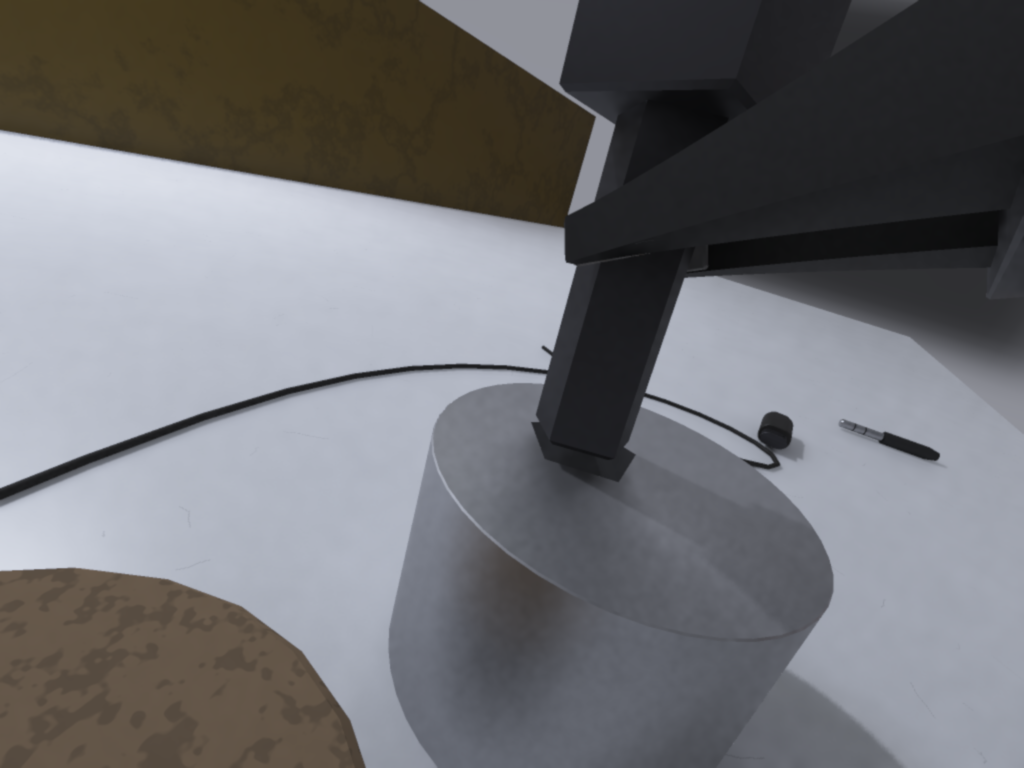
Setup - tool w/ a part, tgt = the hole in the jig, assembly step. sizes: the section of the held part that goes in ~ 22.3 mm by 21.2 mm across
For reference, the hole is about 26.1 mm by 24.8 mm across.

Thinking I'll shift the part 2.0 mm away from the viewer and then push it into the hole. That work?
No. Swing the part's tail end 2° to the right and 5° toward the viewer, pivoting on its tip. Then make that move, and push it straight in.
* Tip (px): [580, 438]
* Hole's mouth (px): [582, 446]
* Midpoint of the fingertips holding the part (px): [606, 253]
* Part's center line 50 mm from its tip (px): [651, 208]
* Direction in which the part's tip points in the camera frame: [-0.24, 0.93, 0.29]
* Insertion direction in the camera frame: [-0.25, 0.89, 0.38]
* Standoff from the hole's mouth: 2.7 mm
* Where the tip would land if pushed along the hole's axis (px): [576, 448]
